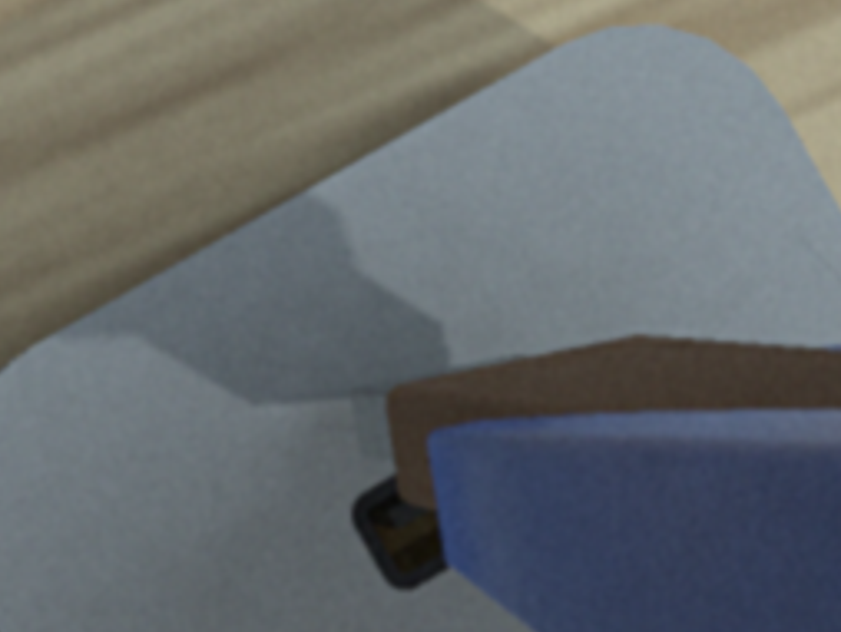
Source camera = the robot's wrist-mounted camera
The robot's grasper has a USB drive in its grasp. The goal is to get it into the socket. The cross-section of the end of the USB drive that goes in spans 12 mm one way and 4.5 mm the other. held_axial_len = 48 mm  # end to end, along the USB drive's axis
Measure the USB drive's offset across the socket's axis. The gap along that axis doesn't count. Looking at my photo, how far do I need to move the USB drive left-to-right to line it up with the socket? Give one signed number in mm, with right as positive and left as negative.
+2.7 mm
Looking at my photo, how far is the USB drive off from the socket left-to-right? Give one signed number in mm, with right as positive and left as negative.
-2.7 mm
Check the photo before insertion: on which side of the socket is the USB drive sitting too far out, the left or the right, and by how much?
The left, 2.7 mm
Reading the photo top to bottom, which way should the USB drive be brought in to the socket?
Toward the bottom
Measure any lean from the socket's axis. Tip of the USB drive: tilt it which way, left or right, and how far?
12° to the right
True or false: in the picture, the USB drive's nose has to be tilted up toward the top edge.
False
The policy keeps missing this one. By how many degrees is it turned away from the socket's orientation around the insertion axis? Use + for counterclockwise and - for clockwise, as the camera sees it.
-19°
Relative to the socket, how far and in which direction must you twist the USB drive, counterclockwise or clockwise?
Twist it 19° counterclockwise.
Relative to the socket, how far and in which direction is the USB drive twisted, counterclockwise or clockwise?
It's twisted 19° clockwise.
